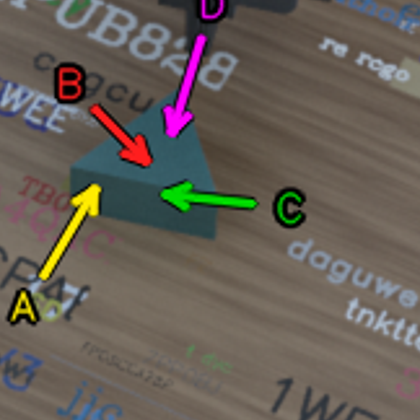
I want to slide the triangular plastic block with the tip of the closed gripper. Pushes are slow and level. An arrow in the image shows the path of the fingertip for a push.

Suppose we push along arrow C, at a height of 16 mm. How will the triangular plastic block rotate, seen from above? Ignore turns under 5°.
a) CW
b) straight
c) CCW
a
